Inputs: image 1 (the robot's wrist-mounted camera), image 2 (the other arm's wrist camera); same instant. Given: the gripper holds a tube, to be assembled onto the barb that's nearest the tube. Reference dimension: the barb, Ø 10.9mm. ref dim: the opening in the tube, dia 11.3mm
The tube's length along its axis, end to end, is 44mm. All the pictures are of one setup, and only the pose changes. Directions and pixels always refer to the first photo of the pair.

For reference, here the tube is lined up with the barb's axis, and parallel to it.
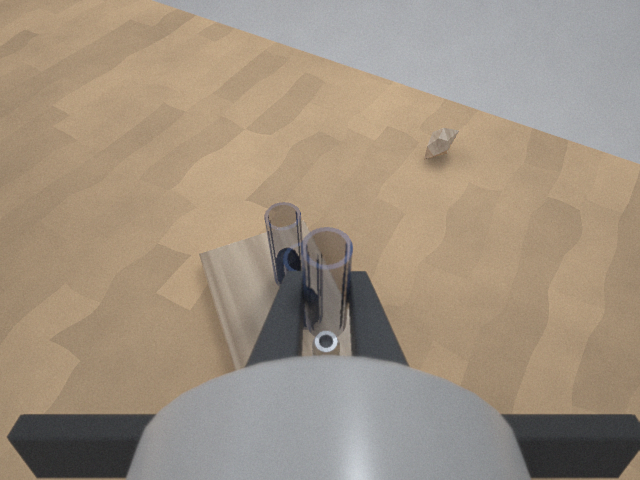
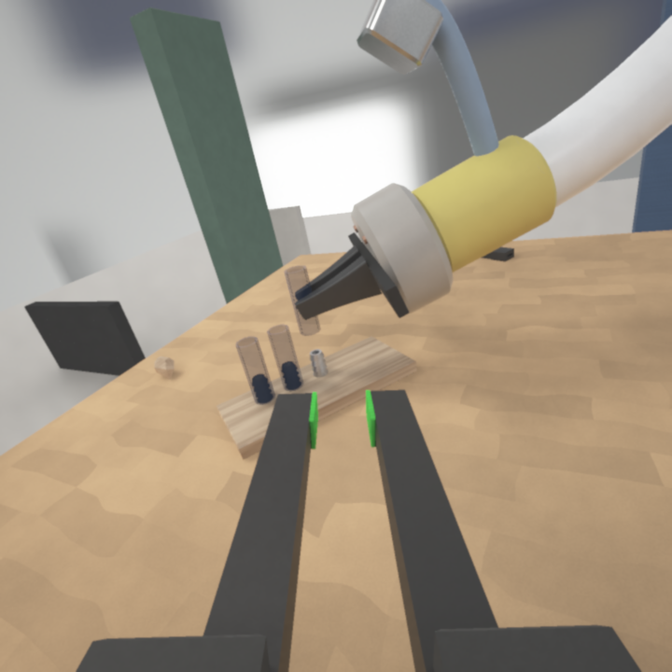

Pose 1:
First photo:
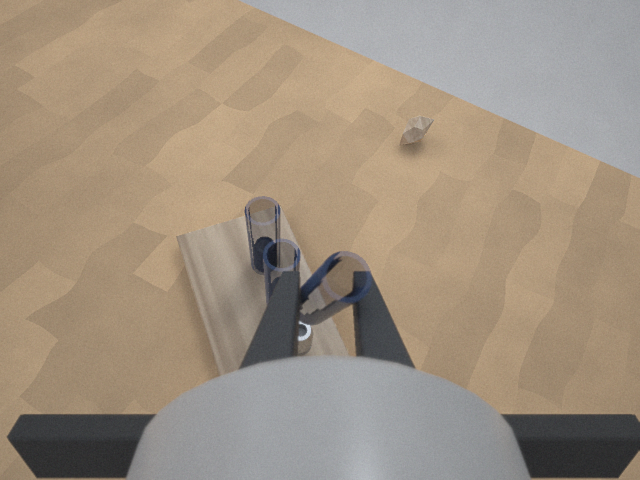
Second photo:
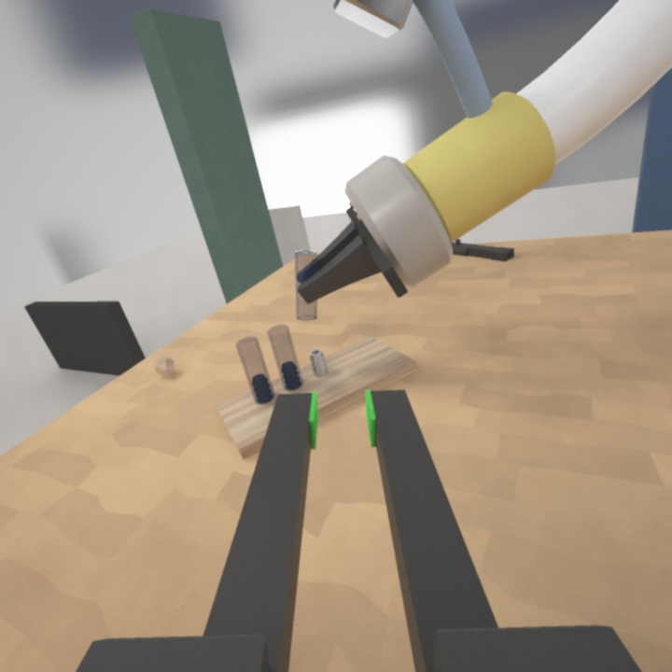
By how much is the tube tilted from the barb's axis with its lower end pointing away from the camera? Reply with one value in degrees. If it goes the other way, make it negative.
11
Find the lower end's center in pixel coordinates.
x=311, y=305
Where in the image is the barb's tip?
x=300, y=330
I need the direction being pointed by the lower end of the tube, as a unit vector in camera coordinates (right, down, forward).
[-0.24, 0.32, 0.92]

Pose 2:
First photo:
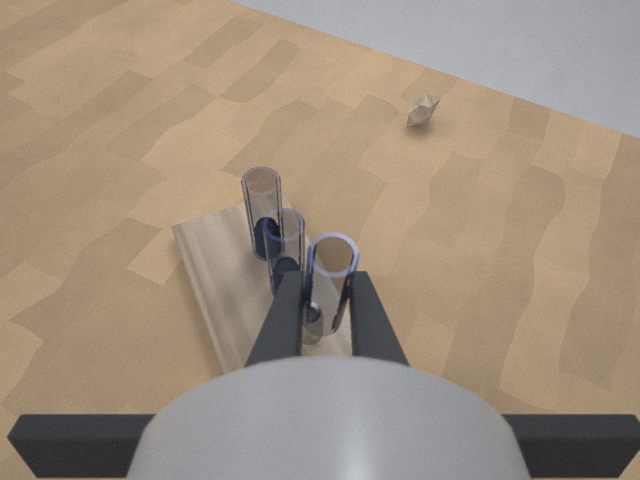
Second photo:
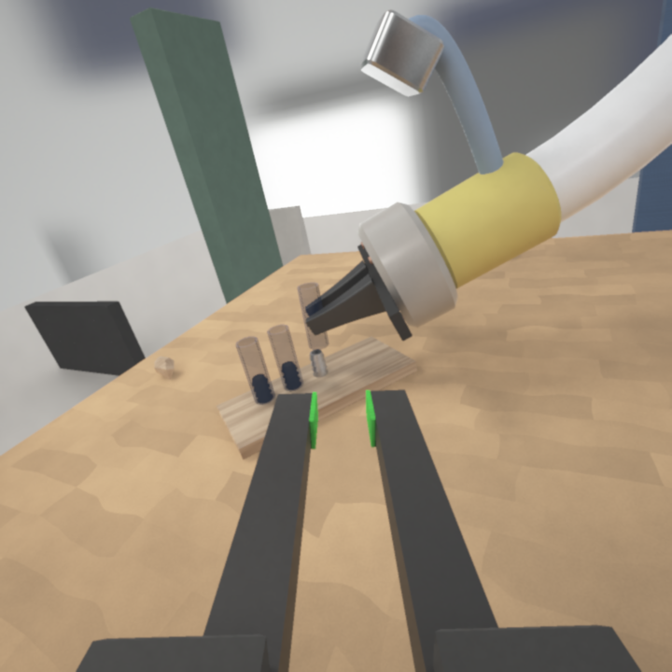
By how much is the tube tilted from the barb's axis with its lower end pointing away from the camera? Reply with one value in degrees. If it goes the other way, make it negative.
2
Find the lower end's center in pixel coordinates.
x=321, y=317
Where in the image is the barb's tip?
x=309, y=312
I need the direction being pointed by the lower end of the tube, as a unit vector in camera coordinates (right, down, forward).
[-0.08, 0.54, 0.84]
